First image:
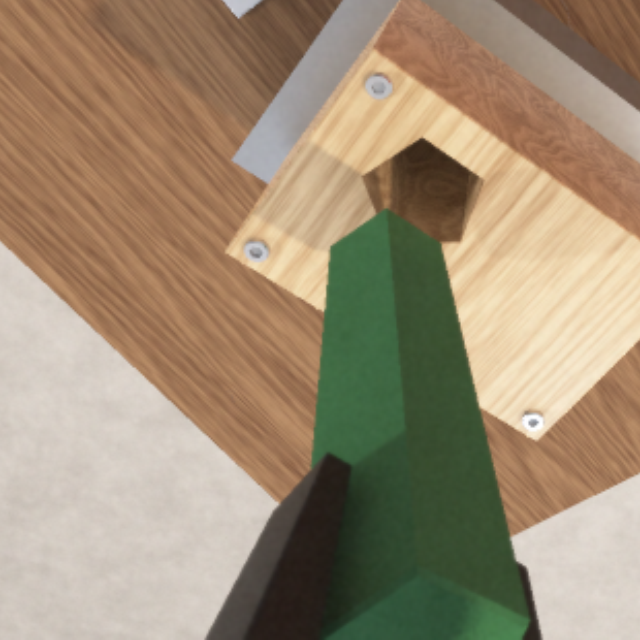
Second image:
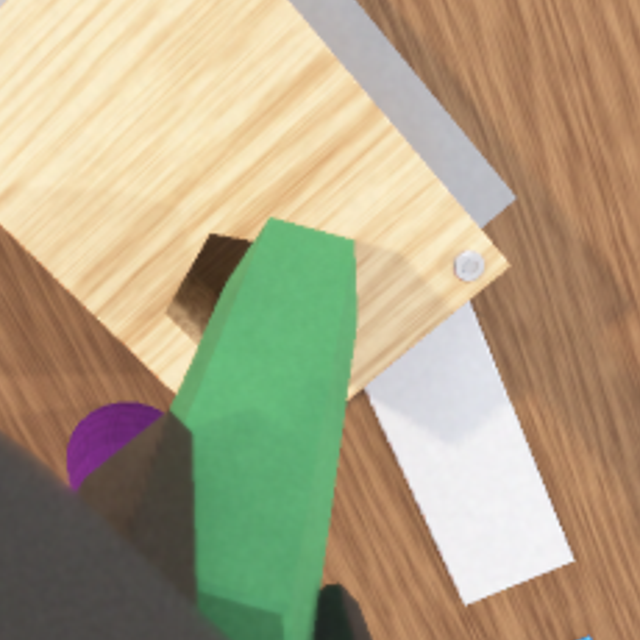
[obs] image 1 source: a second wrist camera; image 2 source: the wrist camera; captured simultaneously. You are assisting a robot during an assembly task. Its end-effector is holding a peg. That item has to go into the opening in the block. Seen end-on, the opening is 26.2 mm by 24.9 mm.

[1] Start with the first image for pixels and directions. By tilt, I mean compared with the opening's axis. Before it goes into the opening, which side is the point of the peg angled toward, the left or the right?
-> It's angled toward the left.
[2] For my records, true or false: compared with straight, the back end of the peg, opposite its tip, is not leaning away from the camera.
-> True
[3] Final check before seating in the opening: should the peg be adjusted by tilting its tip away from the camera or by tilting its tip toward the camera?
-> It should be adjusted by tilting its tip 9° toward the camera.
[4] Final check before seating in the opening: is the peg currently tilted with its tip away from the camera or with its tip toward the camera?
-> It is tilted with its tip 9° away from the camera.
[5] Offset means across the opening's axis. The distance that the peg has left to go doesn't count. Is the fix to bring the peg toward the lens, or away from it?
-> Toward the lens, 10.3 mm.
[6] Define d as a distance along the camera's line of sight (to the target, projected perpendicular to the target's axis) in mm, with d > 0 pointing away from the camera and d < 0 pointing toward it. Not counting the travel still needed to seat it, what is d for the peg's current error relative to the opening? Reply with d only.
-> 10.3
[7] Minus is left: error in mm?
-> -4.1 mm
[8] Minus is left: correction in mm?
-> 4.1 mm
